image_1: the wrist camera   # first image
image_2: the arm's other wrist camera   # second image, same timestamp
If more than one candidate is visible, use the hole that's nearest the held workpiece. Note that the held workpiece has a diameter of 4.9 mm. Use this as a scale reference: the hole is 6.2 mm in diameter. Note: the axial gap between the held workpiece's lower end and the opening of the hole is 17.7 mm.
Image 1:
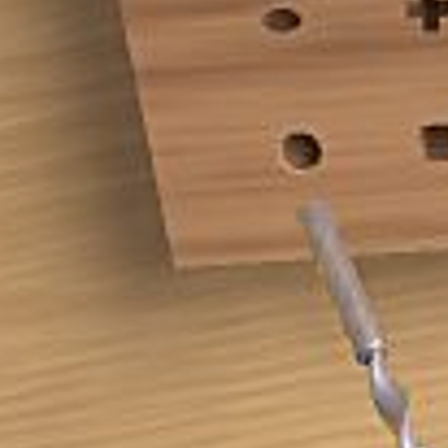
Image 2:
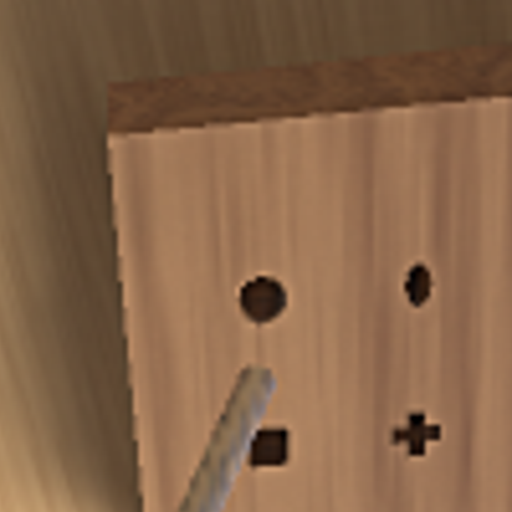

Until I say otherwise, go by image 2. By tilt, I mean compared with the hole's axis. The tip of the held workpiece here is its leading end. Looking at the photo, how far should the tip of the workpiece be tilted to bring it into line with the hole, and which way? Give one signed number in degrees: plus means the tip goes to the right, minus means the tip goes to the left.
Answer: -25°
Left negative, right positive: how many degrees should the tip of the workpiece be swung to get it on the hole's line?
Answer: -25°
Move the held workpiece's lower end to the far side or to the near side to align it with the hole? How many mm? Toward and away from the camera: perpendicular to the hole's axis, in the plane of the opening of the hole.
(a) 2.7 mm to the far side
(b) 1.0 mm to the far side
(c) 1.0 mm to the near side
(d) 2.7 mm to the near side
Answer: d
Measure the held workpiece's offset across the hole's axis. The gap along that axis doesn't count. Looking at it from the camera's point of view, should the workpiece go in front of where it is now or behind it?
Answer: front
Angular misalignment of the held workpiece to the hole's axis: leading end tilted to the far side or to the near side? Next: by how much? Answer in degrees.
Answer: Near side, 17 degrees
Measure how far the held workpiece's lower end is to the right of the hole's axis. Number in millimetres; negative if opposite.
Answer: -2.0
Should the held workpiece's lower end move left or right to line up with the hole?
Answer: Right
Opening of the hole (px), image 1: (300, 153)
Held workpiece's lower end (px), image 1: (311, 209)
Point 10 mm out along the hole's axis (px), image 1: (295, 178)
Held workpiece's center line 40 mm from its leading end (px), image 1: (398, 415)
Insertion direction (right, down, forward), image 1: [0.00, -0.59, 0.80]
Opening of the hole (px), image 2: (261, 299)
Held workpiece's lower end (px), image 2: (259, 376)
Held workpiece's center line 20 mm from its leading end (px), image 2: (208, 491)
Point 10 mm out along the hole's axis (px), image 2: (267, 329)
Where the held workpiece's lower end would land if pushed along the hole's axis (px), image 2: (250, 320)
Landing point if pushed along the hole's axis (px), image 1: (319, 161)
